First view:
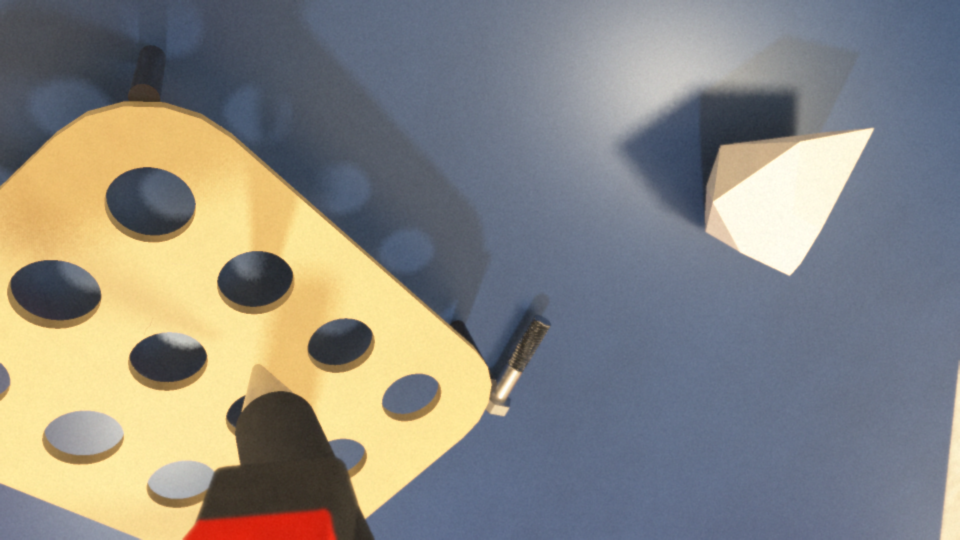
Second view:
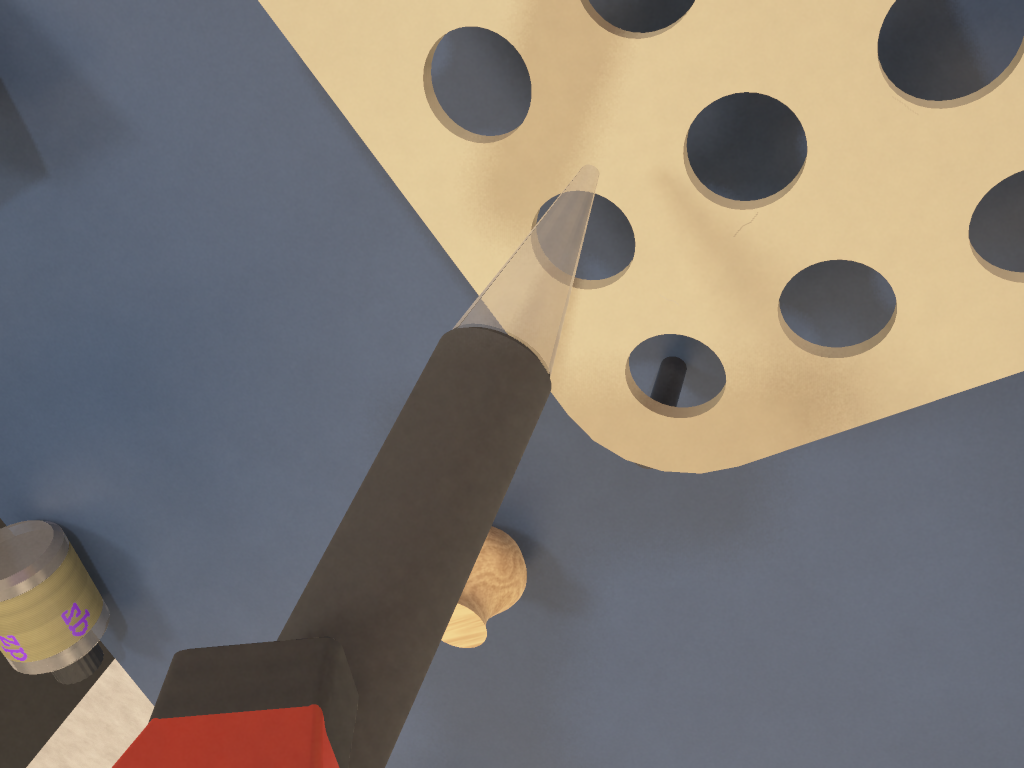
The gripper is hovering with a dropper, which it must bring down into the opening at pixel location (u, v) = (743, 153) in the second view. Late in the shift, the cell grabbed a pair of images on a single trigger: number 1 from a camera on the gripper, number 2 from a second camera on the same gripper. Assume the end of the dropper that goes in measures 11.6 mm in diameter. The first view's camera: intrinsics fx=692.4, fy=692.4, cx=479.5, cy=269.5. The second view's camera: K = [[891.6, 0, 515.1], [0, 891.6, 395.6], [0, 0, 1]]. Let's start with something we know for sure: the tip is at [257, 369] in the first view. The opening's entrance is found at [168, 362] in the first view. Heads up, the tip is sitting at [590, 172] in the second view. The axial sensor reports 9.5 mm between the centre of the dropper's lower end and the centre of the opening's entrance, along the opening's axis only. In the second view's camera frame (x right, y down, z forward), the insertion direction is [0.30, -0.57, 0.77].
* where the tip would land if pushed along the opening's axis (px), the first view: [254, 341]
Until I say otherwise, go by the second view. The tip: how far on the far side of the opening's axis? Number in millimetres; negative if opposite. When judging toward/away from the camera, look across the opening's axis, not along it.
6
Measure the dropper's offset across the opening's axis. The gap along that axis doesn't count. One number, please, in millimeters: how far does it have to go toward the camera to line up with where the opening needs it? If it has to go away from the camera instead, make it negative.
+6 mm
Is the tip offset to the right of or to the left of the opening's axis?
left
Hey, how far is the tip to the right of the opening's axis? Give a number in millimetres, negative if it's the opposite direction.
-16
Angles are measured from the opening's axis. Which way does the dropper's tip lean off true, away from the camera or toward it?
Toward
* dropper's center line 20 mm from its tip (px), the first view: [269, 404]
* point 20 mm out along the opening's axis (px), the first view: [165, 428]
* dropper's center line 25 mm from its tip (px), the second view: [515, 325]
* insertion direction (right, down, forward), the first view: [-0.33, -0.50, 0.80]
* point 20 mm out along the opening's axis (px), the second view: [724, 219]
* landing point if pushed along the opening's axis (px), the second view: [607, 144]
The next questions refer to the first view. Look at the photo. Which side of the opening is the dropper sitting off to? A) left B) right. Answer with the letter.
B
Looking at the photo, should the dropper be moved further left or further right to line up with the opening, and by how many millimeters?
Further left, 17 mm
